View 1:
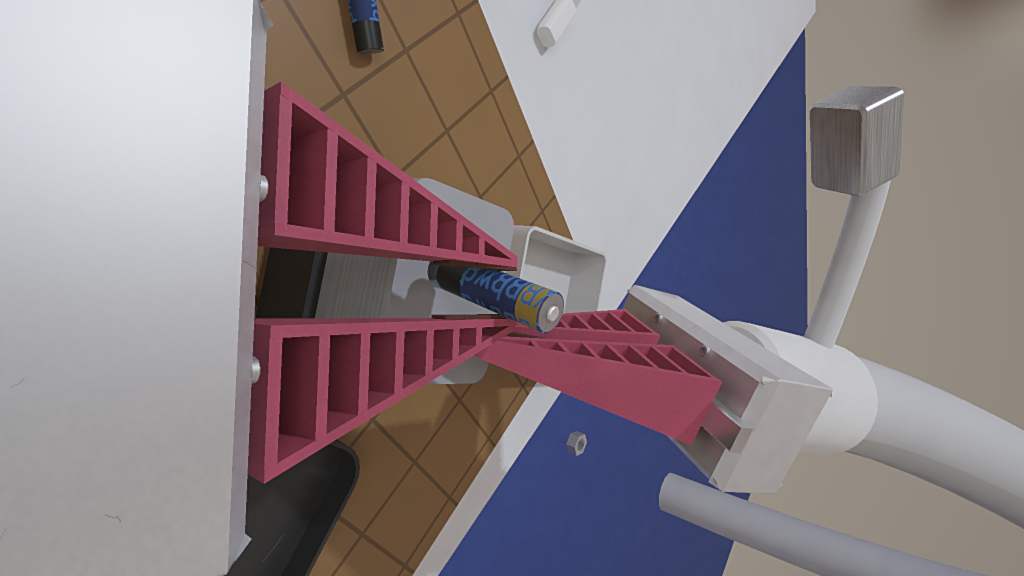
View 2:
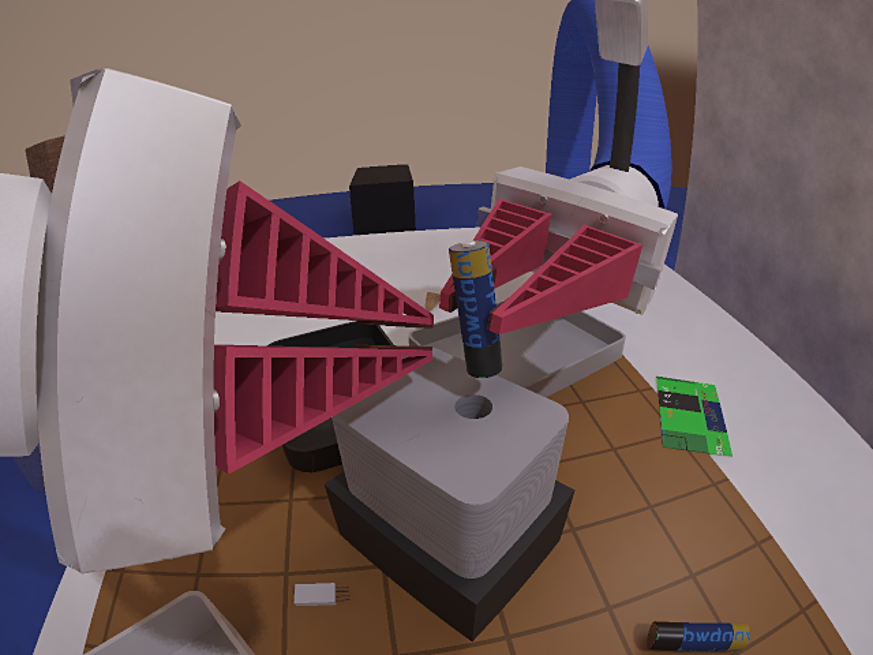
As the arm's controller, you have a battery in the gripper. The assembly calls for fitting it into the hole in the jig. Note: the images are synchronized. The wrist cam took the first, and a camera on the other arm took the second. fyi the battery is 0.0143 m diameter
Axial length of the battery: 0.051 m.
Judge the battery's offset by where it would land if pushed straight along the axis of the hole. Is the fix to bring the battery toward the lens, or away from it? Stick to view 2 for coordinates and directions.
Toward the lens, 7 mm.

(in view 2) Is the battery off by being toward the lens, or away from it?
Away from the lens, 7 mm.

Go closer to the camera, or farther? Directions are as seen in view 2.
Closer.

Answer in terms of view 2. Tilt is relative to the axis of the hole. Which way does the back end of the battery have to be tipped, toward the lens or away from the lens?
Toward the lens

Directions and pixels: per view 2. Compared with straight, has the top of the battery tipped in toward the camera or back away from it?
It has tipped 4.4 degrees back away from the camera.

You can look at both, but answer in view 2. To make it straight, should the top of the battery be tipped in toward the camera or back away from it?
It should be tipped 4.4 degrees in toward the camera.

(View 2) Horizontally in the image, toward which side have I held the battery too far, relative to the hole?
The right.

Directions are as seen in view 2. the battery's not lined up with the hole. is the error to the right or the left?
to the right

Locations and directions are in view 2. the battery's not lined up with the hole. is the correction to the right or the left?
to the left

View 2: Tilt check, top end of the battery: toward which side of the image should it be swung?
Right
